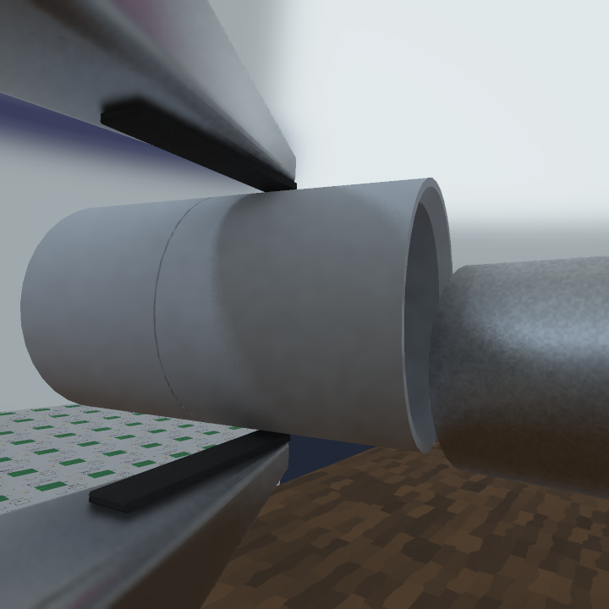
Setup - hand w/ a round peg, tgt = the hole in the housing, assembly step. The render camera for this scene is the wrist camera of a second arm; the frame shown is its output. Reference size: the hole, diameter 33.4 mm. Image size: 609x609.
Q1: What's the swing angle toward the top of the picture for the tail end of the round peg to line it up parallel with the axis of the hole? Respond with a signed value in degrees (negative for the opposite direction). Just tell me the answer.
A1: -1
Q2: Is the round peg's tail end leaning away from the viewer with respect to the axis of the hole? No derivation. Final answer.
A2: no
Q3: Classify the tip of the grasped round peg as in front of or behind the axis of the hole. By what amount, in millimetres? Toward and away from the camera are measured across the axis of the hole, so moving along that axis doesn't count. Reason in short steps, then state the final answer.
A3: Tip at (472, 366), hole at (433, 314)
Gap along the axis ≈ 4.9 mm
Pushed straight in, it lands at (440, 364)
Its miss has a component of 8.6 px away from the viewer
Scale that way ≈ 1.12 px/mm
Offset = 8.6 / 1.12 = 7.7 mm
Answer: 7.7 mm behind
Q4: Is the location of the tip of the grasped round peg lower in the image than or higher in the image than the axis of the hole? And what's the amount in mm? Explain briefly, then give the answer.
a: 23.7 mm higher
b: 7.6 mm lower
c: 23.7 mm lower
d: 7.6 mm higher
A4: Tip at (472, 366), hole at (433, 314)
Gap along the axis ≈ 4.9 mm
Pushed straight in, it lands at (440, 364)
Its miss has a component of 48.8 px toward the bottom of the picture
Scale that way ≈ 6.44 px/mm
Offset = 48.8 / 6.44 = 7.6 mm
Answer: b
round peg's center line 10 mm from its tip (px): (540, 370)
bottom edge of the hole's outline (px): (430, 428)
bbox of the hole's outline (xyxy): [408, 201, 450, 429]
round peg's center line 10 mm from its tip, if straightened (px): (542, 370)
